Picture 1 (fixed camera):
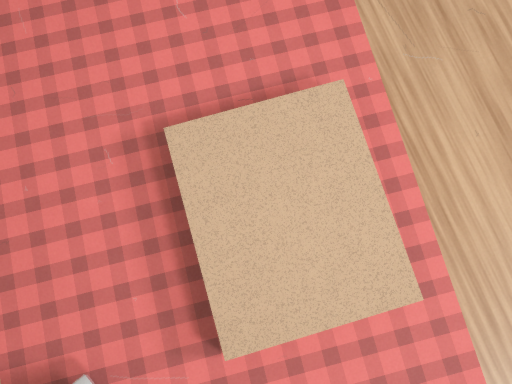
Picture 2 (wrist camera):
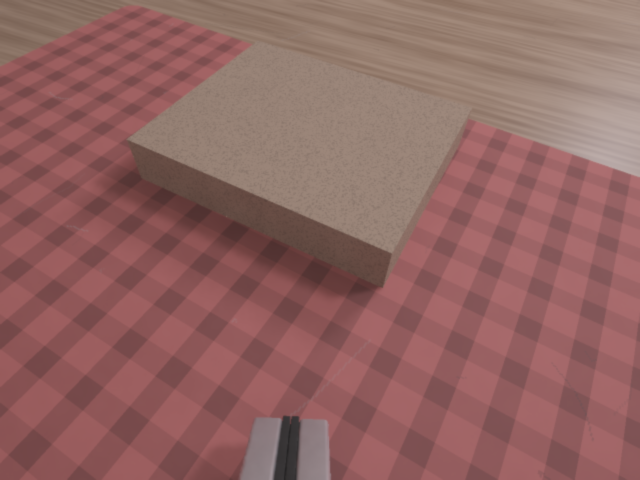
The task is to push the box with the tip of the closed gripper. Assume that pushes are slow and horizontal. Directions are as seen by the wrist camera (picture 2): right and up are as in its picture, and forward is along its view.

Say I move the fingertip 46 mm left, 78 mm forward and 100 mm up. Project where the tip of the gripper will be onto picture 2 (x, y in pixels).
(203, 146)

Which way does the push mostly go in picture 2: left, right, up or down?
up

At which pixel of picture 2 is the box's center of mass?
(309, 142)

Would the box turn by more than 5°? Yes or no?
Yes
